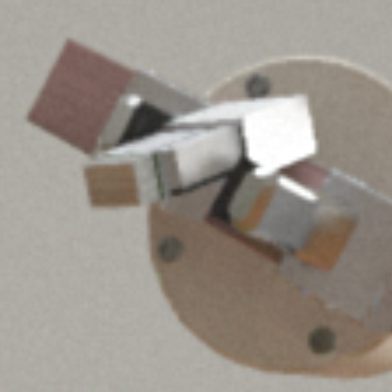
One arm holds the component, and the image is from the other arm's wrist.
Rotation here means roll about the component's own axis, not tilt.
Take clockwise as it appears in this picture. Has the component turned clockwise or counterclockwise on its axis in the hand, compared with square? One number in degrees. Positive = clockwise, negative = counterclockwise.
-30
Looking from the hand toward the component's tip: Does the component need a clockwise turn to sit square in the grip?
No
